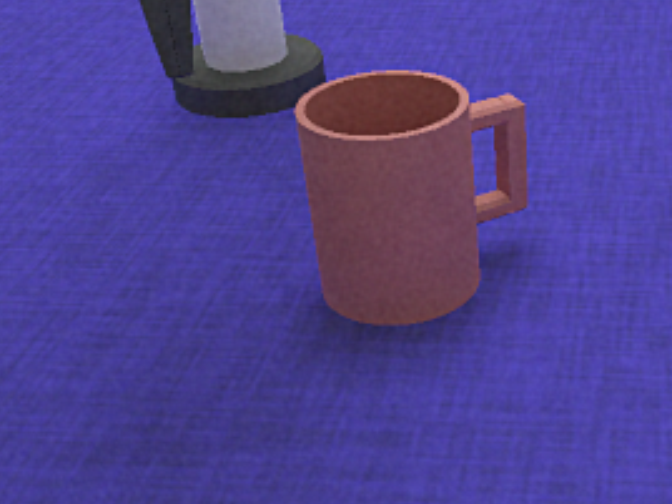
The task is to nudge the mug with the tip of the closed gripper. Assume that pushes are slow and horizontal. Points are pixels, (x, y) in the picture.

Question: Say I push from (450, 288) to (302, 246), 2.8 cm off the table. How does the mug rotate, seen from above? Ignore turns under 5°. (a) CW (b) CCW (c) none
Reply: a

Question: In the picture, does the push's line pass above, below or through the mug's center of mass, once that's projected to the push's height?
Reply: Below it

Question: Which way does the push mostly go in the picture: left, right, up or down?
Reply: left
